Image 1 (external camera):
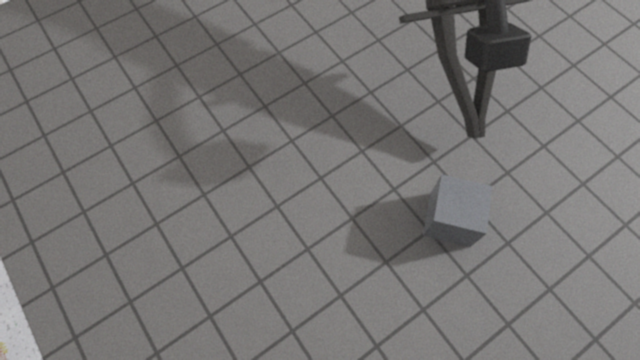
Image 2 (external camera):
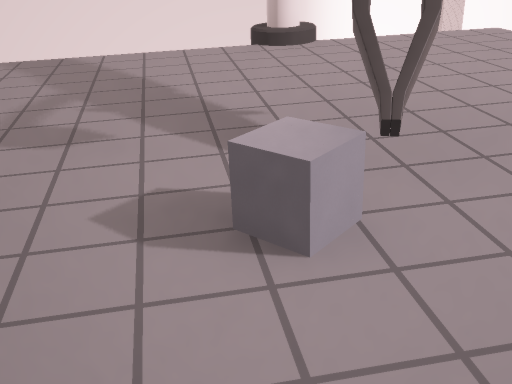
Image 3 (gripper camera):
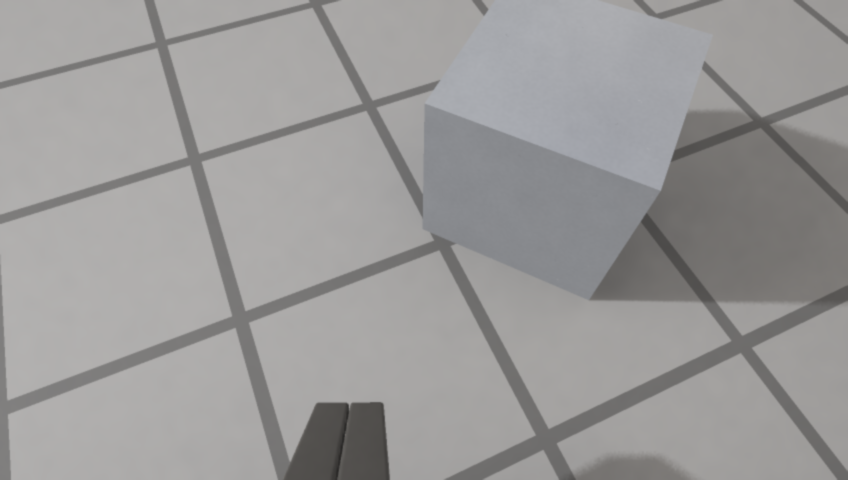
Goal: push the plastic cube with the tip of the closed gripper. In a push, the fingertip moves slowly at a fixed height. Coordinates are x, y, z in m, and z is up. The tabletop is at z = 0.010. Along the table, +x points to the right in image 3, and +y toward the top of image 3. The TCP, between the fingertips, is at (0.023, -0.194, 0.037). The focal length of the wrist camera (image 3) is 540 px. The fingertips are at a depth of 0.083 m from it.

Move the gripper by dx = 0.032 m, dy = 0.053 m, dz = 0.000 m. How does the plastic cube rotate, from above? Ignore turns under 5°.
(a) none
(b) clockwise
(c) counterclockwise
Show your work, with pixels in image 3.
The push goes from (351, 445) to (527, 173).
In image 3, it goes mostly up.
The center of mass is at (551, 142). Projected to the push's height, it's at (557, 125).
The push's line passes through the center of mass.
Pushing up, through the center of mass, slides it with almost no turn.
Answer: a

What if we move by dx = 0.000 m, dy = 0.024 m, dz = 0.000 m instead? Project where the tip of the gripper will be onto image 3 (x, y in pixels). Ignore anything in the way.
(361, 302)

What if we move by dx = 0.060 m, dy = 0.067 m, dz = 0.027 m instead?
(706, 11)
